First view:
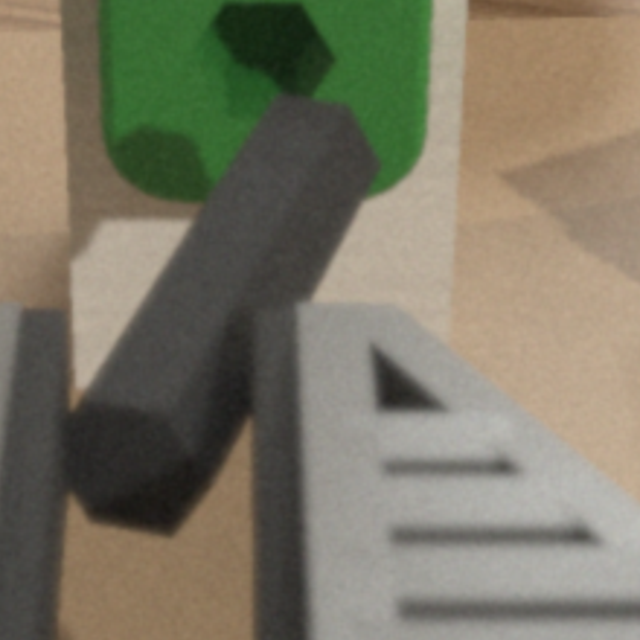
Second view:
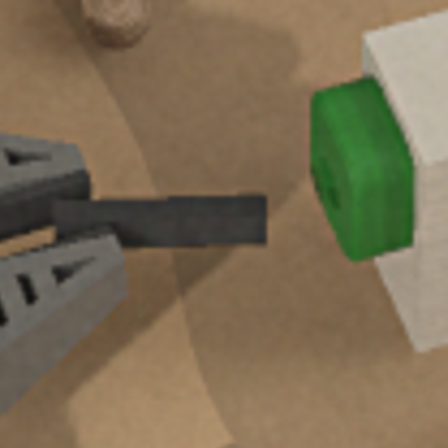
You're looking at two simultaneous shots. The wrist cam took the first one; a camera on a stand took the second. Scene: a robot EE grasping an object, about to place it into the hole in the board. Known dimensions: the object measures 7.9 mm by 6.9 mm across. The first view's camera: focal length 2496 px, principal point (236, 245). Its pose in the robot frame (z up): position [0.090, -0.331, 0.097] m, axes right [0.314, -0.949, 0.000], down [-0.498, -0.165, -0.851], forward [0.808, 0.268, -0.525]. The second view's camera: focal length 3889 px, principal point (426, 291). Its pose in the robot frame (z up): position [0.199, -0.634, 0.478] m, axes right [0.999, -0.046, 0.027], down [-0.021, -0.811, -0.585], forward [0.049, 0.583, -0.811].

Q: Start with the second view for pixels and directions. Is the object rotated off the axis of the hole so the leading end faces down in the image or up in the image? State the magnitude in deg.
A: 14° down

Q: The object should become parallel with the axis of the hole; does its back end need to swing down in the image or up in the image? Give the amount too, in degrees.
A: 14° down

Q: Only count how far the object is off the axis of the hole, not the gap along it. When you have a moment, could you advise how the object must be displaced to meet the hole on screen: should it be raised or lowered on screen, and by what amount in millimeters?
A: Raised, 2.3 mm

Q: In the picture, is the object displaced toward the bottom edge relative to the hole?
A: Yes

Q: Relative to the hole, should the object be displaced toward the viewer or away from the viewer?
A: Away from the viewer

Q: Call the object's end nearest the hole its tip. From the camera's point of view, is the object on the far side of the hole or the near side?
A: The near side

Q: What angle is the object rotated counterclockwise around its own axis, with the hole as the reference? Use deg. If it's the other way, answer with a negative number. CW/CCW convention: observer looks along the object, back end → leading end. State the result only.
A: 0

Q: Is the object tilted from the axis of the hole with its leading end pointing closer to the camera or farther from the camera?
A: closer
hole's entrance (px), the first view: (262, 59)
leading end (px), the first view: (312, 153)
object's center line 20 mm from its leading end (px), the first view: (199, 347)
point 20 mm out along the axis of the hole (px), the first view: (265, 240)
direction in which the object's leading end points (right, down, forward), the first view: [0.29, -0.49, 0.82]
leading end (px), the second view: (266, 219)
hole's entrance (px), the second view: (329, 184)
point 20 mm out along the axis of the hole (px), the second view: (199, 222)
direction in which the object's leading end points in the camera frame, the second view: [1.00, -0.03, 0.07]
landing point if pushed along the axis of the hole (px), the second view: (336, 199)
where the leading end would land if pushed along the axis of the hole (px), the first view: (307, 63)
